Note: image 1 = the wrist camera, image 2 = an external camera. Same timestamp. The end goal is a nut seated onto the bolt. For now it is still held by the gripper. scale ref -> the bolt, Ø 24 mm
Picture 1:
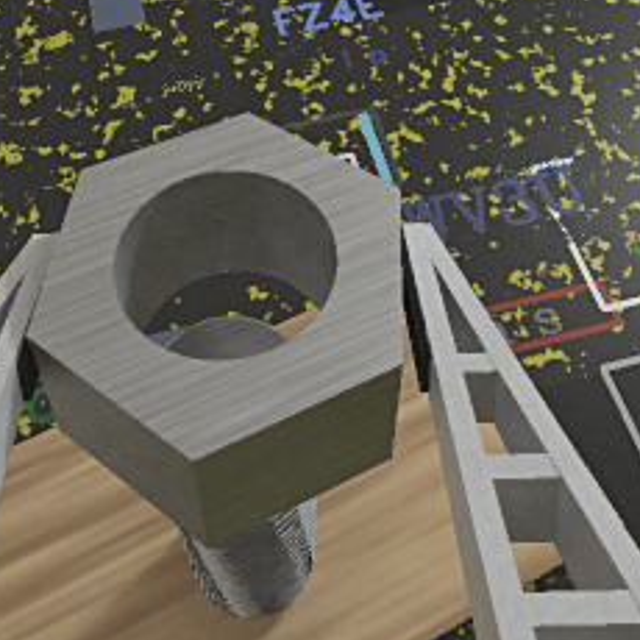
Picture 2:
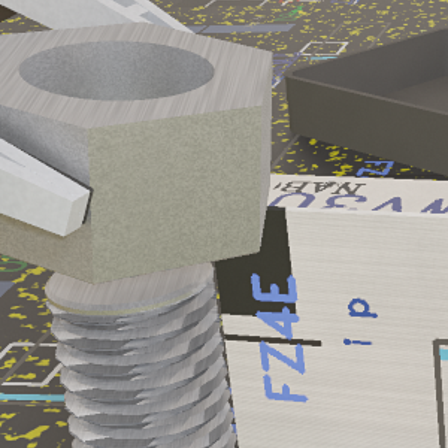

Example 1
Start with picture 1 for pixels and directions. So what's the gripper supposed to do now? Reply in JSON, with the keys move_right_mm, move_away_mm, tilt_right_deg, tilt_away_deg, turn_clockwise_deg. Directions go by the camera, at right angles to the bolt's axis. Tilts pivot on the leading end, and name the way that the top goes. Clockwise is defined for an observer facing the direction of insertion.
{"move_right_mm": -1.7, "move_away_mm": -1.3, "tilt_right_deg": -2, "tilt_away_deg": -8, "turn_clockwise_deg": 0}
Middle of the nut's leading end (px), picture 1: (235, 356)
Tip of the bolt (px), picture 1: (228, 398)
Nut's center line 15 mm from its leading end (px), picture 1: (228, 285)
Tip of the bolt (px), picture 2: (128, 272)
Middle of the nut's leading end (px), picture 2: (122, 212)
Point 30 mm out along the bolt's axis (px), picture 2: (96, 63)
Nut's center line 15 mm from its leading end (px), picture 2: (119, 108)
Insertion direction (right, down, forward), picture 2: [0.05, 0.92, 0.38]
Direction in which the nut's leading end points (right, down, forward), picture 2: [-0.08, 0.90, 0.42]
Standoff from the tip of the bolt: 10 mm
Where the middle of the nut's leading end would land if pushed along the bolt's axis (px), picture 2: (132, 277)
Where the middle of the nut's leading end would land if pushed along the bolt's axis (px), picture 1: (239, 385)
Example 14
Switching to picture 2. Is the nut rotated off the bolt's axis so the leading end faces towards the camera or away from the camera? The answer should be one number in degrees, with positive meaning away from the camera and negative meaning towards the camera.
5
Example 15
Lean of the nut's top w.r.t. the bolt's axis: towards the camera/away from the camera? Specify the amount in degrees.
5 degrees towards
